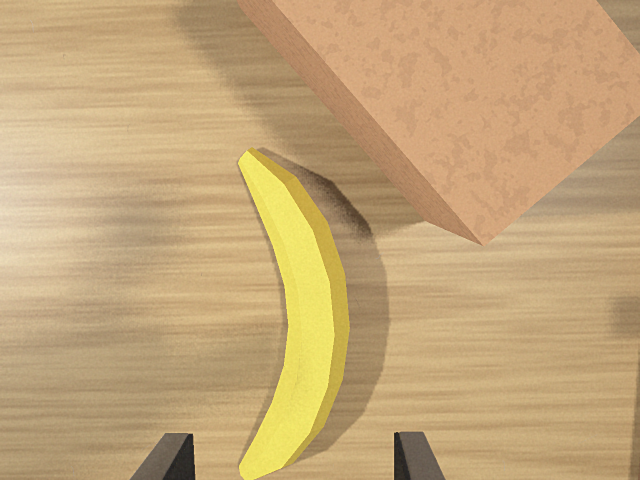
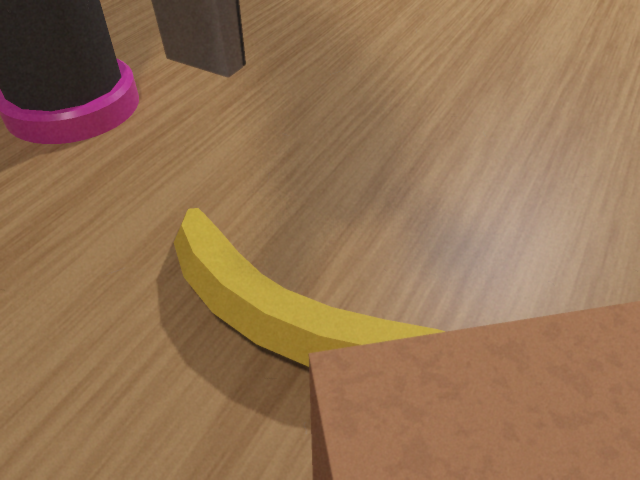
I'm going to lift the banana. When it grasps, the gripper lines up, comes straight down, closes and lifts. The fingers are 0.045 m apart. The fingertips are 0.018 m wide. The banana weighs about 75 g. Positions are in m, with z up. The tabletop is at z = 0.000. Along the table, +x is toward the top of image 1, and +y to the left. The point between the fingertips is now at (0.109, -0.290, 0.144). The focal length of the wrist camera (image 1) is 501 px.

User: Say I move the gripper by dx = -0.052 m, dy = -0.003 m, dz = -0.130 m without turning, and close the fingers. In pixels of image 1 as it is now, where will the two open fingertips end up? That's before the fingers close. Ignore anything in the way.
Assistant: (275, 418) and (366, 417)

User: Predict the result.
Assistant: A finger hits the banana on the way in.

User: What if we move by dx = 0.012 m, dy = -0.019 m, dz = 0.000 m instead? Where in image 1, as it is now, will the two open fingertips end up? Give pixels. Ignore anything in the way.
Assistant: (279, 423) and (482, 421)

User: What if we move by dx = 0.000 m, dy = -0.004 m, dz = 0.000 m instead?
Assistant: (213, 470) and (412, 469)
